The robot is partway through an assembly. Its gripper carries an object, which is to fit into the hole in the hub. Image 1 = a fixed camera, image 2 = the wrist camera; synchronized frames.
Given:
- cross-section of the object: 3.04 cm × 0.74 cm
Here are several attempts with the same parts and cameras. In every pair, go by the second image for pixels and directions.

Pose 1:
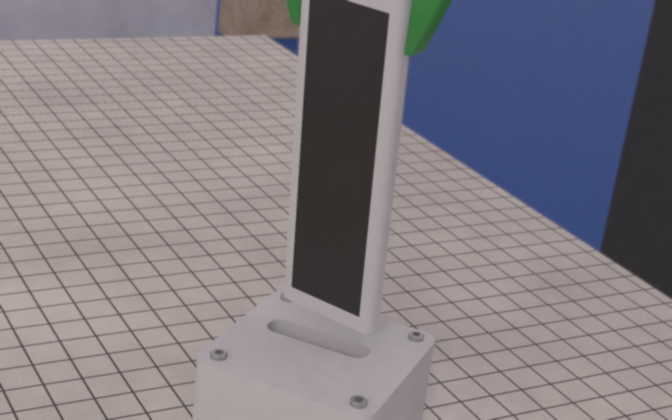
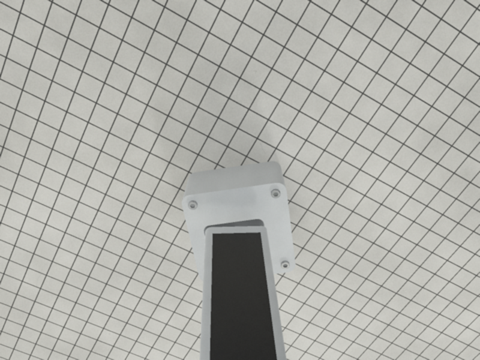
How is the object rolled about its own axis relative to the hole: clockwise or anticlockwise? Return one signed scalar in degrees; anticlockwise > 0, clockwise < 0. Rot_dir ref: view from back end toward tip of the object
-9
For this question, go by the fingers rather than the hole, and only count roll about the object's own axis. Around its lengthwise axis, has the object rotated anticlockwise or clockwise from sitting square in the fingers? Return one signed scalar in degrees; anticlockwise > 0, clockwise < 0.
0
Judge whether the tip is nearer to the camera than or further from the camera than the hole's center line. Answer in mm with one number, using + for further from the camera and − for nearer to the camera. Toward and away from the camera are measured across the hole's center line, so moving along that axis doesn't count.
-3.2
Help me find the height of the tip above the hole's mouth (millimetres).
8.3

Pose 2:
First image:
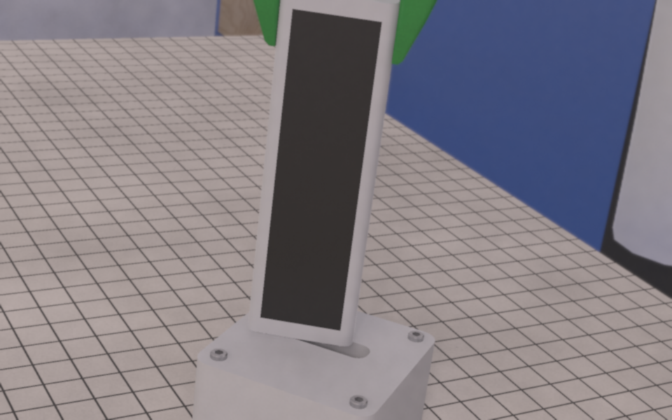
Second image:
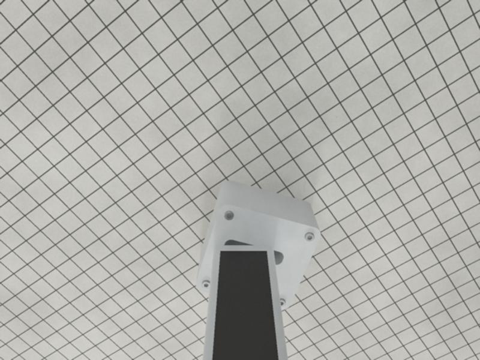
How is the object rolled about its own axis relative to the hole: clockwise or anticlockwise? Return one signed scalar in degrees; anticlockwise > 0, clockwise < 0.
17
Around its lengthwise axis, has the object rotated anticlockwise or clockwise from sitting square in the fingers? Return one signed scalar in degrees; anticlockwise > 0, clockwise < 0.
0
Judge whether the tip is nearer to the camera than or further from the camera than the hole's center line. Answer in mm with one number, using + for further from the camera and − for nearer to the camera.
-1.0
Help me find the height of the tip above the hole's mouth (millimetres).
0.2

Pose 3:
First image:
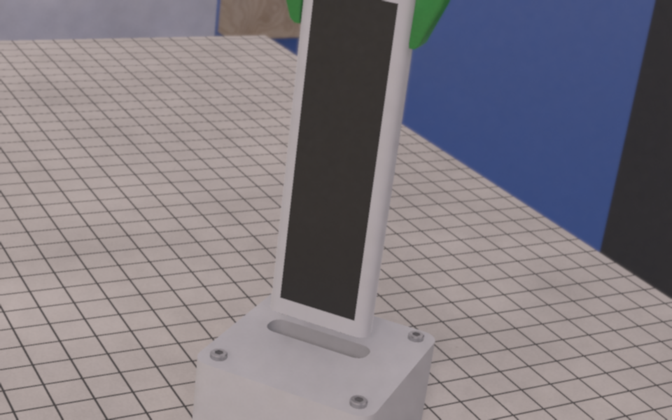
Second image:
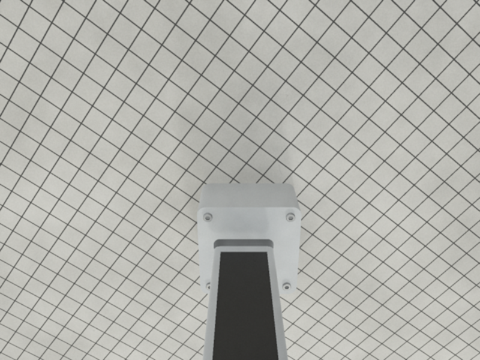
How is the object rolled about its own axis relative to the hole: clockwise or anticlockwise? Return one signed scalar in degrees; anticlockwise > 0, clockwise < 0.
0
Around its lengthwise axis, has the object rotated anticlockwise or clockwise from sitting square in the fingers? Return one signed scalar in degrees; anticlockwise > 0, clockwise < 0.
0
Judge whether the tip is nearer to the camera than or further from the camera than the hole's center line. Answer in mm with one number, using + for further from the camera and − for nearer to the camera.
0.0
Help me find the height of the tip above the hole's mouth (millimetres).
6.1
